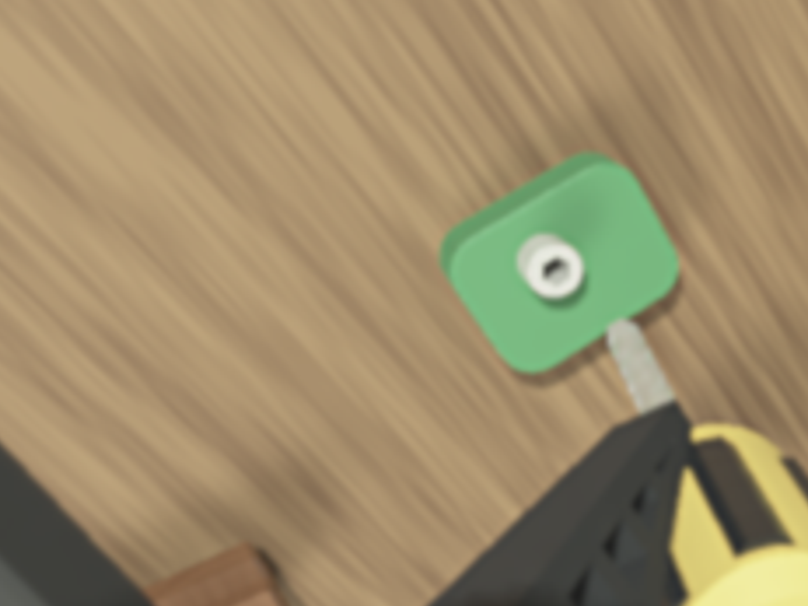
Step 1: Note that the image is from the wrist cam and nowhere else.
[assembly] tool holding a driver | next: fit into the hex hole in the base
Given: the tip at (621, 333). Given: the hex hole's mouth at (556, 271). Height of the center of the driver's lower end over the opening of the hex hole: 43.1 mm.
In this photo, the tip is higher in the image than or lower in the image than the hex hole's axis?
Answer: higher

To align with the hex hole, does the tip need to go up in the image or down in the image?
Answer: down

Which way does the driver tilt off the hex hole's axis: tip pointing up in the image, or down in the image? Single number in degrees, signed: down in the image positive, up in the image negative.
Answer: +7

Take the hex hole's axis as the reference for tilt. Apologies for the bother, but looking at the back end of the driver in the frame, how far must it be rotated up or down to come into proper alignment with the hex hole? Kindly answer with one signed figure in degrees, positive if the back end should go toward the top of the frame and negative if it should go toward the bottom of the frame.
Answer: -7°

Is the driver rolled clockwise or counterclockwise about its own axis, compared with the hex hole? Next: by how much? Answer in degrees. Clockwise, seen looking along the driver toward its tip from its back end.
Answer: Hard to tell from this view: somewhere between 14 degrees clockwise and 17 degrees counterclockwise. I'd look again from closer, or from another side.

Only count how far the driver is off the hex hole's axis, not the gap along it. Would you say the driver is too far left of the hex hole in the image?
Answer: Yes
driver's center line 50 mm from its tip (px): (666, 422)
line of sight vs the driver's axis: 17 degrees
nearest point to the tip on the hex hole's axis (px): (634, 343)
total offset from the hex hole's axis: 3.0 mm
